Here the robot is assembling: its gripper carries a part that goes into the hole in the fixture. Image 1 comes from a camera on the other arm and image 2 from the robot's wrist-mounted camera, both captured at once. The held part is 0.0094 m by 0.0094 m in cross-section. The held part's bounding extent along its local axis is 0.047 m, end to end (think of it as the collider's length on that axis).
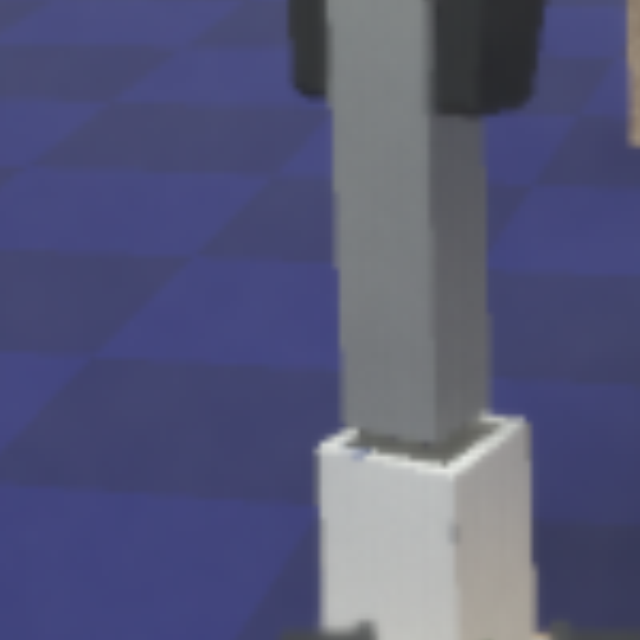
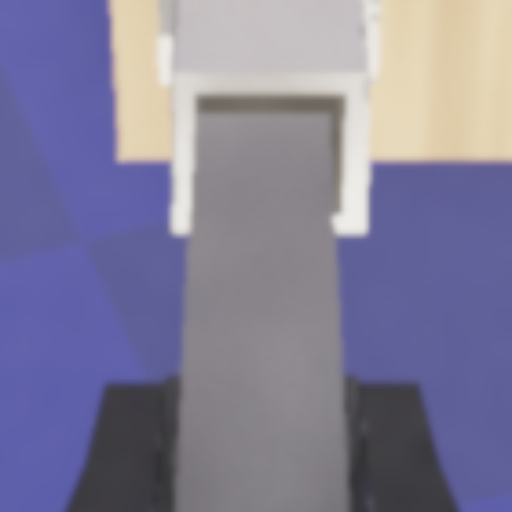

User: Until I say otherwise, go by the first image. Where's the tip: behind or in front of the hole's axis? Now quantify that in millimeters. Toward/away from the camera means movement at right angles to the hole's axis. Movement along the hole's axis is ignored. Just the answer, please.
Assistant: 0.2 mm behind
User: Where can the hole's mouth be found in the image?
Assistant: (424, 435)
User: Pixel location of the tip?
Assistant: (417, 421)
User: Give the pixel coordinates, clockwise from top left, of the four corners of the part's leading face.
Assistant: (344, 430), (399, 395), (490, 412), (436, 448)
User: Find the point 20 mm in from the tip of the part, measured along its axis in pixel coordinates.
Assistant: (410, 205)
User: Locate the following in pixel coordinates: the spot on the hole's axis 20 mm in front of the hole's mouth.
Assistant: (417, 219)
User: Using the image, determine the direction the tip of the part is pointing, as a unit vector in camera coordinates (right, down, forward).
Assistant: [0.02, 0.95, 0.32]
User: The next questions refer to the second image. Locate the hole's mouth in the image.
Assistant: (269, 155)
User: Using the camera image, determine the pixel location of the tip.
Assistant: (262, 166)
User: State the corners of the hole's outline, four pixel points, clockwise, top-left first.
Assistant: (192, 92), (347, 92), (343, 215), (195, 215)
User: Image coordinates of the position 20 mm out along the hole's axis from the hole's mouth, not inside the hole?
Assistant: (271, 338)
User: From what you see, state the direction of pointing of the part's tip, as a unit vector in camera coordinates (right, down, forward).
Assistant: [-0.01, -0.56, 0.83]
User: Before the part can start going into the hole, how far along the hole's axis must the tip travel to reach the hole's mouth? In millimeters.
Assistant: 1.3 mm
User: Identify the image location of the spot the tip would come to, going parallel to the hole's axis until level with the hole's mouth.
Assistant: (262, 156)
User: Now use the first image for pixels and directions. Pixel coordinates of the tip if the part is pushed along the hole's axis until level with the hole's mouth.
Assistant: (418, 434)
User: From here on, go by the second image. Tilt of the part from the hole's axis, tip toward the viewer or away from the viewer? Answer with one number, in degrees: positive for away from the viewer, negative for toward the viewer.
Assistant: 0
